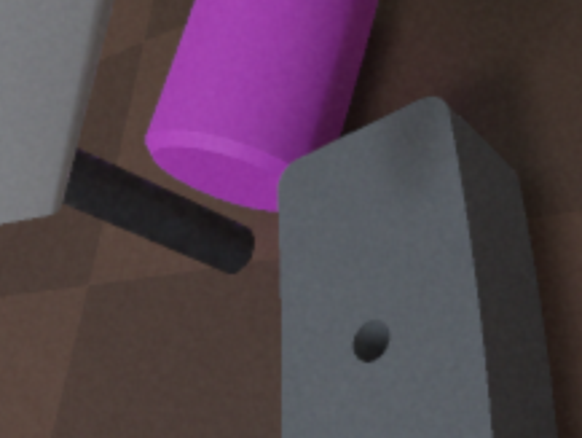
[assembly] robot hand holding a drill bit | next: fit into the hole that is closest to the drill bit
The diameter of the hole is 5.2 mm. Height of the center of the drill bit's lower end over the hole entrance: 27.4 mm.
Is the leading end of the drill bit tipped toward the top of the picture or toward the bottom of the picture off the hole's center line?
Up
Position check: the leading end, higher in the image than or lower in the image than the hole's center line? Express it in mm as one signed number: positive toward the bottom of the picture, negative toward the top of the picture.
-1.2
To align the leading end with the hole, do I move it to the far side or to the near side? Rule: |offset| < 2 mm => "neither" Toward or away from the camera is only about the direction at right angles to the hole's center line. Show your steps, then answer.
Leading end at [240, 251], hole at [371, 340]
Gap along the axis ≈ 27.4 mm
Pushed straight in, it lands at [391, 340]
Its miss has a component of 16.8 px to the near side
Scale that way ≈ 6.74 px/mm
Offset = 16.8 / 6.74 = 2.5 mm
Answer: Far side
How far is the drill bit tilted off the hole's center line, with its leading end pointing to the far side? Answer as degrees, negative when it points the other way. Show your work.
If it were straight, the drill bit would be seen about 48° from end-on
It's seen about 53° from end-on
Its rear end leans 53 - 48 = 5° to the far side, so its leading end points to the near side
Answer: -5
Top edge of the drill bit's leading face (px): [249, 233]
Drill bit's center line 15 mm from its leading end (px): [114, 195]
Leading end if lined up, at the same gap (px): [219, 253]
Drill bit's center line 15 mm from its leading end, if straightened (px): [127, 186]
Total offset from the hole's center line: 2.8 mm
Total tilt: 7°
